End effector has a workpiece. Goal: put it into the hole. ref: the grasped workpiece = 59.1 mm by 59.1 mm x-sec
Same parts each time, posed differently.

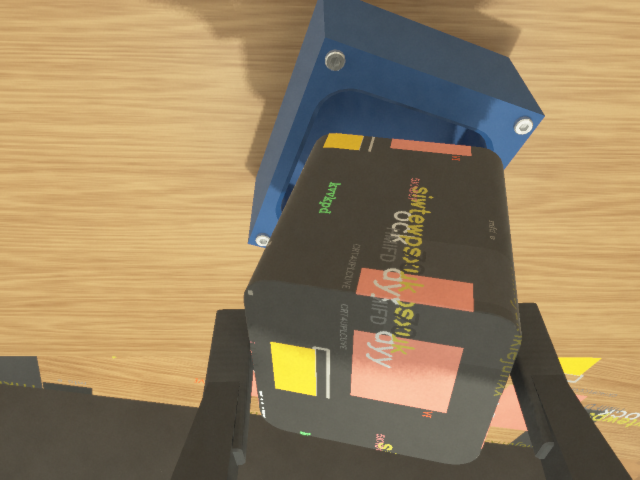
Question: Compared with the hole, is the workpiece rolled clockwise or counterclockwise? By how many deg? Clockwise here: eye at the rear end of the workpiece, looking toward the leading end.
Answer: counterclockwise, 21 degrees

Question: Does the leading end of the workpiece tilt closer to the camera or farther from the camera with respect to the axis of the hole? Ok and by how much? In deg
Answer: farther, 8 degrees

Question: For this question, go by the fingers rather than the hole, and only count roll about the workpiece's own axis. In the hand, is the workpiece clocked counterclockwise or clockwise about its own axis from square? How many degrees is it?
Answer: clockwise, 1 degree

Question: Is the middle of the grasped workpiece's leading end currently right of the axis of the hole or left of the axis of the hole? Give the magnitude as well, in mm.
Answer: right, 4.8 mm
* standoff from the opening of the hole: 26.4 mm

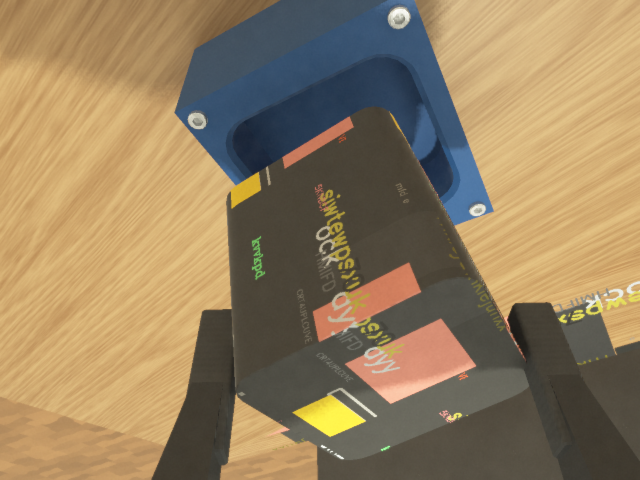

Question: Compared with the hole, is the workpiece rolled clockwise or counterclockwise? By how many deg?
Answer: counterclockwise, 3 degrees

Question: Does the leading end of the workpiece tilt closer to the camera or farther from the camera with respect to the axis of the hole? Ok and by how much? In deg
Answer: farther, 2 degrees

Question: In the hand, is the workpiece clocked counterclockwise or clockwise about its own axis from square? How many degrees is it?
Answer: counterclockwise, 30 degrees

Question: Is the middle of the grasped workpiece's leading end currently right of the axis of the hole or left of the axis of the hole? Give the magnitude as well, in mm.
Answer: left, 3.3 mm
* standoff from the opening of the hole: 19.7 mm

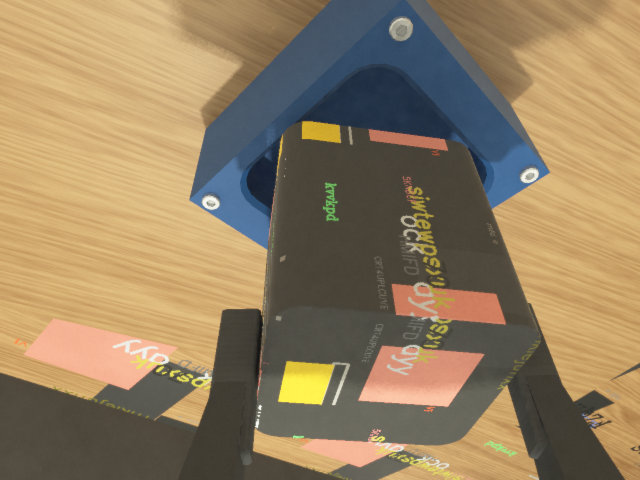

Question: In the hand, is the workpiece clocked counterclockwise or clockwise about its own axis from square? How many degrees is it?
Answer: clockwise, 10 degrees

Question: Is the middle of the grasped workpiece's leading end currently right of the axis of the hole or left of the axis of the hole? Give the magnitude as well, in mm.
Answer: left, 3.0 mm
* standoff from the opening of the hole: 8.4 mm

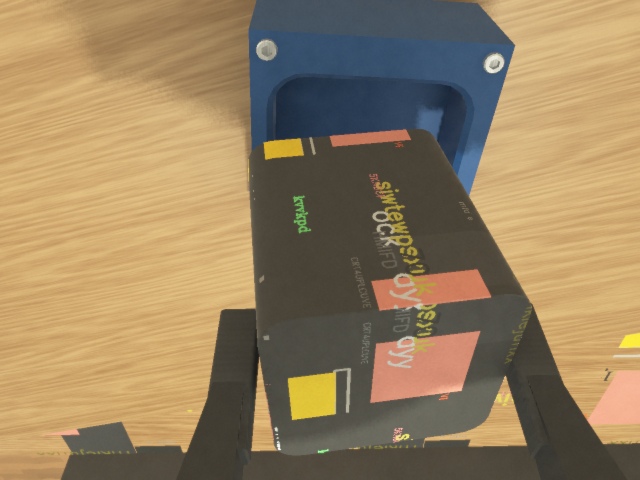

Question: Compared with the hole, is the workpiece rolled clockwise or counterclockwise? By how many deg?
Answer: counterclockwise, 5 degrees

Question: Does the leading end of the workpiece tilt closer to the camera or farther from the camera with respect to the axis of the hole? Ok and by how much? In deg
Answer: closer, 3 degrees

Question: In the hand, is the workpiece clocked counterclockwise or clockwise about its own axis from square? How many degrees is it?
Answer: 0 degrees

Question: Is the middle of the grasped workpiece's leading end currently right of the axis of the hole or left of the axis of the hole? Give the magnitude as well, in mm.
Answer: left, 8.8 mm
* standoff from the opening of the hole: 18.9 mm

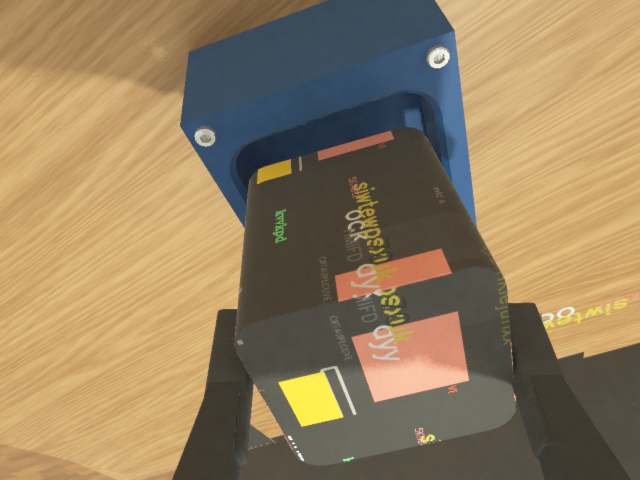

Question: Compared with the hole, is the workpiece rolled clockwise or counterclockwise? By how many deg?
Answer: clockwise, 3 degrees

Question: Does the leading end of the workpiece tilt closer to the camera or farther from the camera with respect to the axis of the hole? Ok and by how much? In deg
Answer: farther, 11 degrees

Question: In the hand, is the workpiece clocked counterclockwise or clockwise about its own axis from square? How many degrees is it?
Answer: counterclockwise, 15 degrees

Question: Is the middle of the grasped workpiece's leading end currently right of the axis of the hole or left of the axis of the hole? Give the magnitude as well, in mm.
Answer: left, 1.4 mm
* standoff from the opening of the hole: 8.0 mm

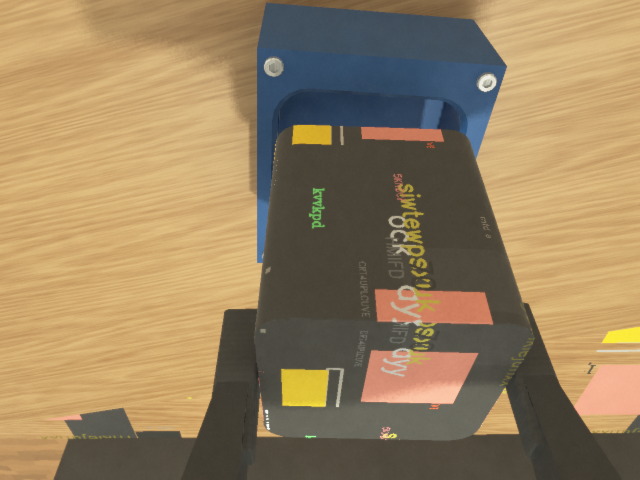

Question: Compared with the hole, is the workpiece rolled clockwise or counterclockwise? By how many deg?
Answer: counterclockwise, 3 degrees

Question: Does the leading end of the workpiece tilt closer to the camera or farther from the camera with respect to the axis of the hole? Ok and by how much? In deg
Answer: closer, 5 degrees

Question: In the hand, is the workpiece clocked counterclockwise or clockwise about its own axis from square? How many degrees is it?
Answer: clockwise, 3 degrees
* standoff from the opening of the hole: 25.8 mm

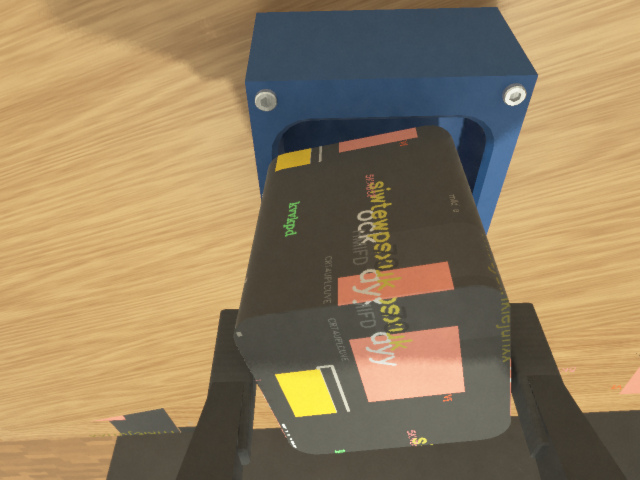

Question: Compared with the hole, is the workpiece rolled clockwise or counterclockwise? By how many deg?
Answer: counterclockwise, 13 degrees

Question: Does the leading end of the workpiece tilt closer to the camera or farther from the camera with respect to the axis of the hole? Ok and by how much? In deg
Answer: farther, 8 degrees

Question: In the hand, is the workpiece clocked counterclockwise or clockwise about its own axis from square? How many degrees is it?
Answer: counterclockwise, 13 degrees

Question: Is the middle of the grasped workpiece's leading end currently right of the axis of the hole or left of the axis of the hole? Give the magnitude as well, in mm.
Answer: left, 3.1 mm
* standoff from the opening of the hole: 4.4 mm

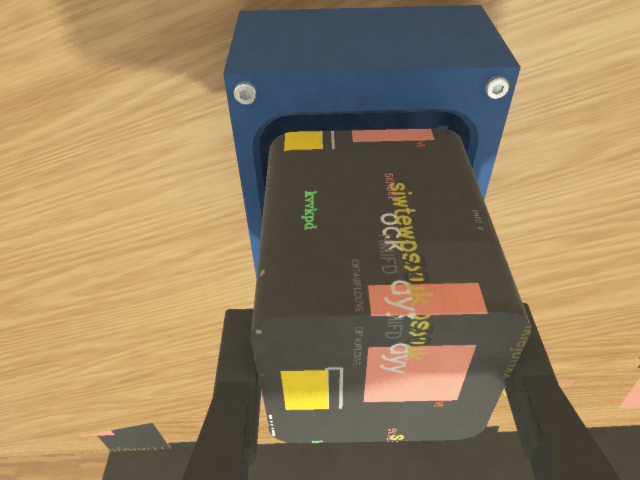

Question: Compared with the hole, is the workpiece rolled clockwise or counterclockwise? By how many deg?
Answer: 0 degrees

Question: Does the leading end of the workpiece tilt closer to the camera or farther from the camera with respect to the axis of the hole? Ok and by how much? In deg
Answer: 0 degrees

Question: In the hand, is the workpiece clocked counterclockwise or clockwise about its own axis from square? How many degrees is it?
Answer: 0 degrees

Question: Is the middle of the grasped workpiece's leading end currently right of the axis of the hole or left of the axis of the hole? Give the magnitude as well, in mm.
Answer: 0.0 mm
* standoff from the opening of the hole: 1.9 mm
